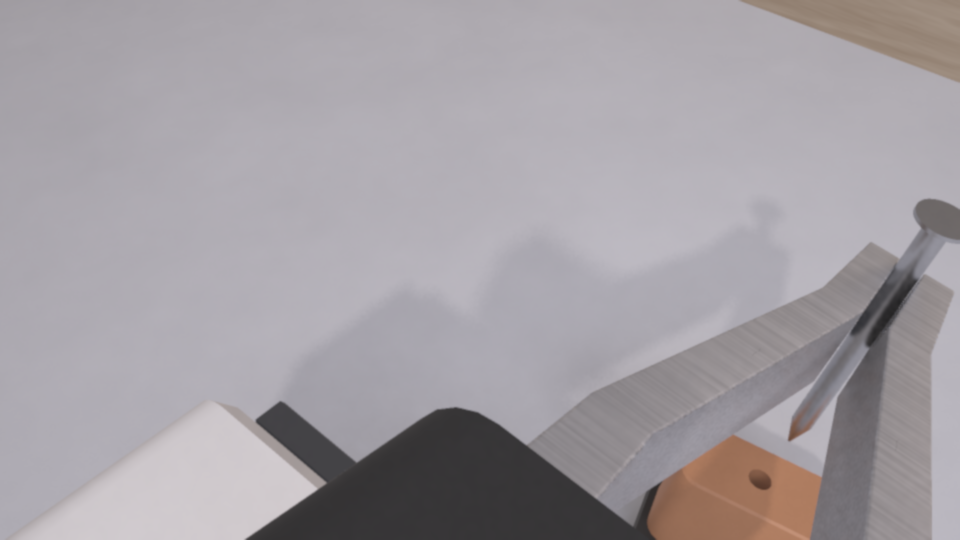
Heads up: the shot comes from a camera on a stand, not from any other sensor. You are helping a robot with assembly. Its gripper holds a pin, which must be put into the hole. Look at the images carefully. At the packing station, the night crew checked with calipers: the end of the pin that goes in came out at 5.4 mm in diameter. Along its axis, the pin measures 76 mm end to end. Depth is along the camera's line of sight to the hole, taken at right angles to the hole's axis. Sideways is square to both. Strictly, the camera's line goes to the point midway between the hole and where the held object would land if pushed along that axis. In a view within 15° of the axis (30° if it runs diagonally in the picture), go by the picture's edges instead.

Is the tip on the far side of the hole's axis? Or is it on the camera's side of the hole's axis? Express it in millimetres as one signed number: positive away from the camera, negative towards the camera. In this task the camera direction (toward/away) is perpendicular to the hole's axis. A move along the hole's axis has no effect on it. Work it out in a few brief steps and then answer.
Tip at (789, 440), hole at (760, 479)
Gap along the axis ≈ 14.9 mm
Pushed straight in, it lands at (764, 473)
Its miss has a component of 7.4 px away from the camera
Scale that way ≈ 2.77 px/mm
Offset = 7.4 / 2.77 = 2.7 mm
Answer: 2.7

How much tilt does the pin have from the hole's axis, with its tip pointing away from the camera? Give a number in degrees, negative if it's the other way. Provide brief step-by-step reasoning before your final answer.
If it were straight, the pin would be seen about 46° from end-on
It's seen about 44° from end-on
Its back end leans 46 - 44 = 2° towards the camera, so its tip points away from the camera
Answer: 2

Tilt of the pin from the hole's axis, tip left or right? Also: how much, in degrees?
Right, 1 degree

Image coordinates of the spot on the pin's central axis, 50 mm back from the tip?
(882, 307)

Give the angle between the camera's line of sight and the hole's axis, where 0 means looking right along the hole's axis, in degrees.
44 degrees

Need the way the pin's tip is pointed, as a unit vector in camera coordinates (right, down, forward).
[-0.18, 0.69, 0.70]

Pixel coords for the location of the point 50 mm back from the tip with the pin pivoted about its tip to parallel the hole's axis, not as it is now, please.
(888, 305)

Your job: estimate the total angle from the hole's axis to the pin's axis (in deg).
2 degrees
